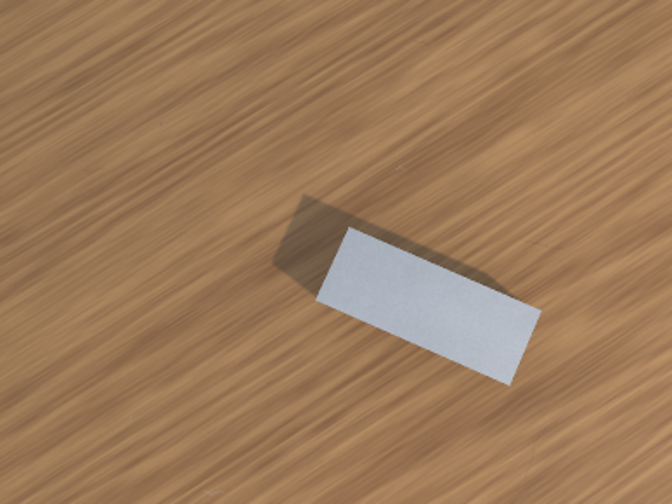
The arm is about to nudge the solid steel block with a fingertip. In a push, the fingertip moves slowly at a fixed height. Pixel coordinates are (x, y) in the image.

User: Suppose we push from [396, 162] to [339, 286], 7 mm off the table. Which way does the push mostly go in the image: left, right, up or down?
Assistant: down

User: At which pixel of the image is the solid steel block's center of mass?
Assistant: [429, 307]

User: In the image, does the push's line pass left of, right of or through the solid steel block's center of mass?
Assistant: Left of it

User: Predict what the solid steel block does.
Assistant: It slides, and turns counterclockwise by about 30° (seen from above).
